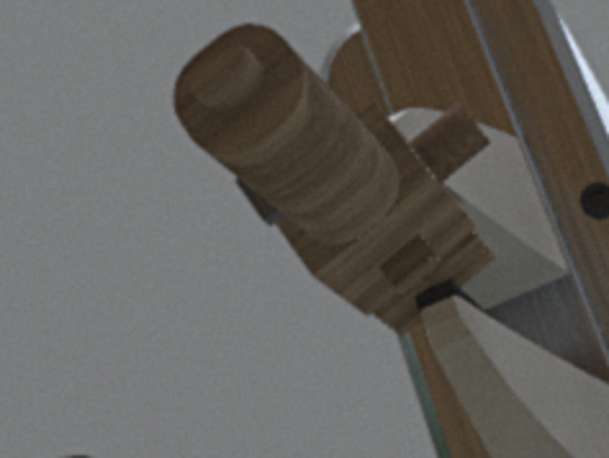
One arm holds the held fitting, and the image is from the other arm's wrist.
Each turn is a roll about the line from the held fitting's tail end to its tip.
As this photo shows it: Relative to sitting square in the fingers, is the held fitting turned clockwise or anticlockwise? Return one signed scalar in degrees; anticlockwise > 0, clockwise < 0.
17
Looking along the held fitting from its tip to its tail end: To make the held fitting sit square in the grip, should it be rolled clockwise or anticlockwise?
clockwise
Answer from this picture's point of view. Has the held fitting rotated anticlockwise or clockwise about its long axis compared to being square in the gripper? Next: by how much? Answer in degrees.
anticlockwise, 17°
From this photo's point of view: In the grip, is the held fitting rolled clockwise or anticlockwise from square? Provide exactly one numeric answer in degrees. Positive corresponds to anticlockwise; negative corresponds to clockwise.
17
